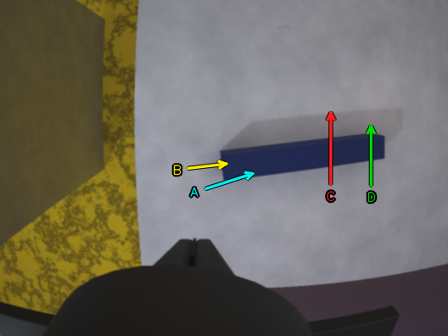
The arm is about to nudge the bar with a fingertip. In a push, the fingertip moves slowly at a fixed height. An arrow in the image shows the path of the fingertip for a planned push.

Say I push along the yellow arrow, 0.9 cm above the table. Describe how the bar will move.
It slides along with almost no turn.
